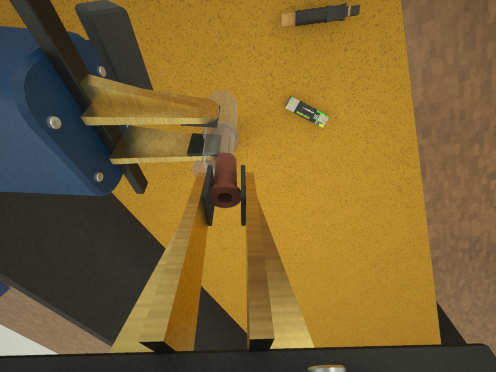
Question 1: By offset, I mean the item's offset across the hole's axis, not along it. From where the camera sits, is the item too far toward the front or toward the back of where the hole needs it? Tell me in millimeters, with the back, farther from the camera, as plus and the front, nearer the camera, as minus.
-4 mm
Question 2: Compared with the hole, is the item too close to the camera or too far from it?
Too close
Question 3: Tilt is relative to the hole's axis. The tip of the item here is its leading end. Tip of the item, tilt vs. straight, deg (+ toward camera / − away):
-7°
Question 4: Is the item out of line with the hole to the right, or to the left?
right
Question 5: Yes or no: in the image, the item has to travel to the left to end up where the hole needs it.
Yes
